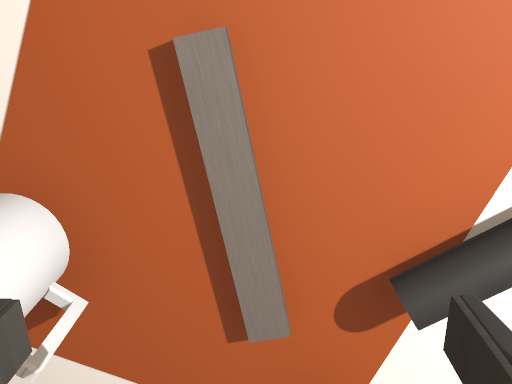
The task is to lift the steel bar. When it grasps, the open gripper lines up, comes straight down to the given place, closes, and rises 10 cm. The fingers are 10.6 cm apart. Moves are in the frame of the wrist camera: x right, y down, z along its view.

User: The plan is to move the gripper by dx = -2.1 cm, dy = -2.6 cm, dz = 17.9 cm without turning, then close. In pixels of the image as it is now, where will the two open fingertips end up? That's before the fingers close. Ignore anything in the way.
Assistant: (139, 203) and (295, 201)

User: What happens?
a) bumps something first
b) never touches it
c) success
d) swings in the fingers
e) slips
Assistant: c

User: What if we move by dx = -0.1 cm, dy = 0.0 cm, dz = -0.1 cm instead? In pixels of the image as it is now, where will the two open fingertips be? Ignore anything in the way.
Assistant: (19, 325) and (444, 323)

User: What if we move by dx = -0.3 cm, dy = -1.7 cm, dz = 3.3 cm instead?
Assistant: (70, 242) and (389, 238)

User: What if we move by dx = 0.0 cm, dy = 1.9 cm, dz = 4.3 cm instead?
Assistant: (92, 339) and (390, 337)

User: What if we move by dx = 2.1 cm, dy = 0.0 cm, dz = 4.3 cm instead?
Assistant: (151, 287) and (452, 285)
